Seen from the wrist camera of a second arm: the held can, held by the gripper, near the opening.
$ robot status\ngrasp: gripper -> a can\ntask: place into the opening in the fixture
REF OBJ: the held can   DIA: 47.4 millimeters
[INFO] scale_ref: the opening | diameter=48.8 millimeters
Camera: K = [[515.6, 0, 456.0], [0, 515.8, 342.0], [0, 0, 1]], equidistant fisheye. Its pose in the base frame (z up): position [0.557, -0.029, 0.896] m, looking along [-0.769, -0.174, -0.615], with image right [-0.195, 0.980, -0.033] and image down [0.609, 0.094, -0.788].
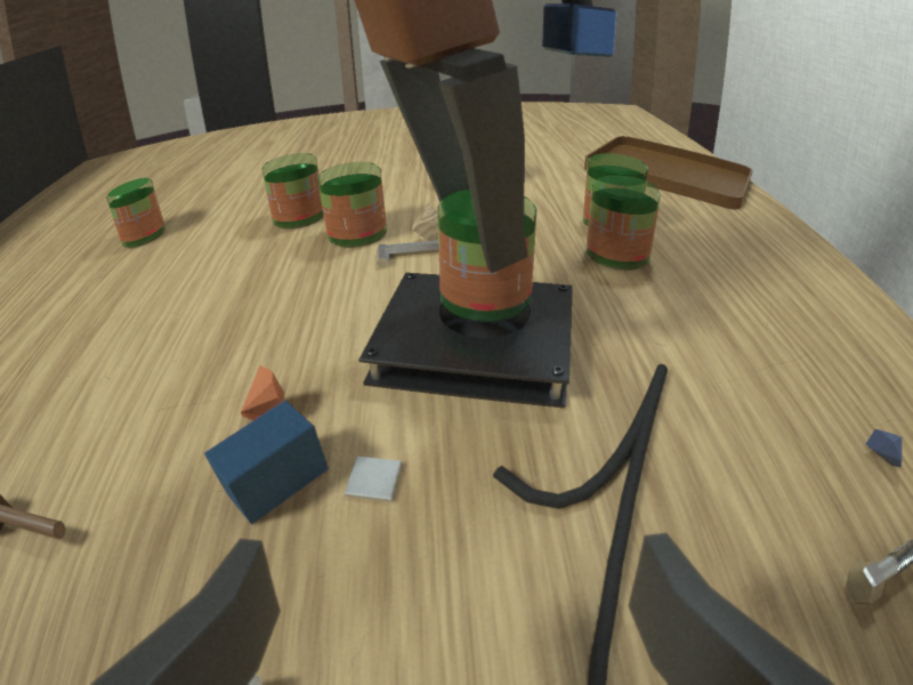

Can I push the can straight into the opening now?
Yes. It's lined up and straight, so guide it straight in.

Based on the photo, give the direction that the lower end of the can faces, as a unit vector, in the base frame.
[0.03, -0.01, -1.00]

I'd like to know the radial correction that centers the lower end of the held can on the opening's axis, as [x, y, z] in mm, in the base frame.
[0.1, -0.4, 0.0]

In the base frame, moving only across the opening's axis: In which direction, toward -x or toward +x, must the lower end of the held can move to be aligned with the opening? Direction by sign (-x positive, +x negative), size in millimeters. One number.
-0.1
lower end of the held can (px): (485, 298)
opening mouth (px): (484, 310)
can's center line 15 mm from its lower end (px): (486, 273)
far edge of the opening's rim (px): (484, 285)
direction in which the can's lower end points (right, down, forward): [0.01, 0.81, 0.59]
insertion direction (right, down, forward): [0.03, 0.79, 0.62]
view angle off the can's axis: 59°
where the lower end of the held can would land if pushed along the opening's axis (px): (485, 309)
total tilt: 2°
